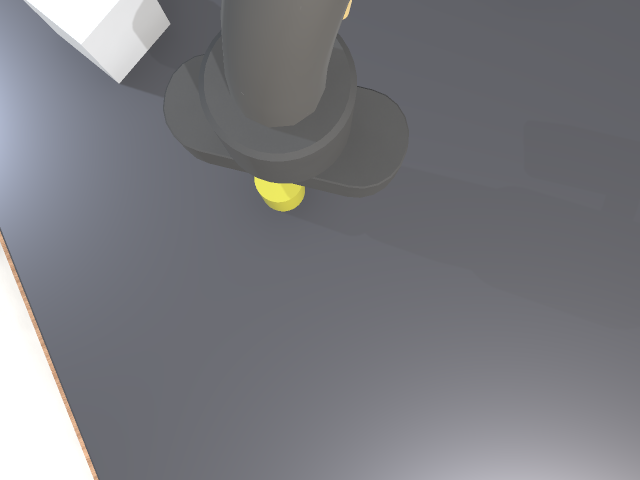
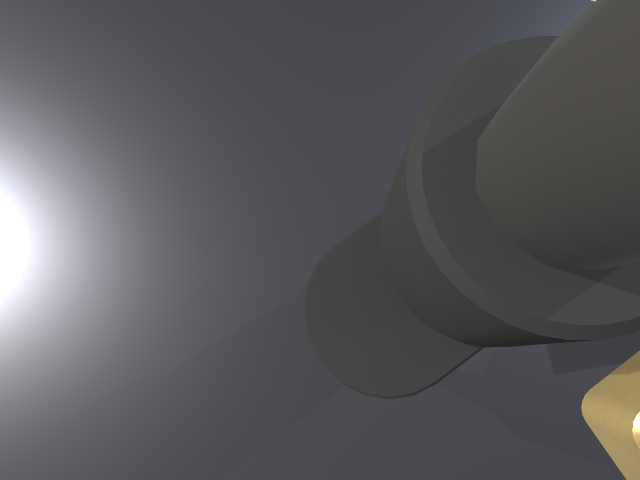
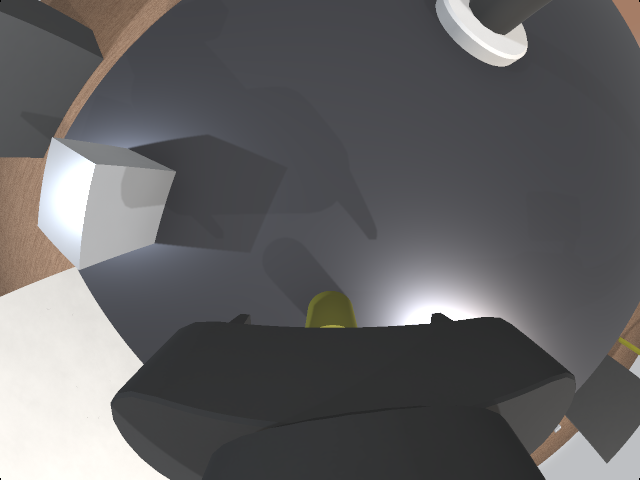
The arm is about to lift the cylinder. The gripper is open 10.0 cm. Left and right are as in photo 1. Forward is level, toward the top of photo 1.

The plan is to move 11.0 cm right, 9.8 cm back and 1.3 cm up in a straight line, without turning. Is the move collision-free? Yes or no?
Yes
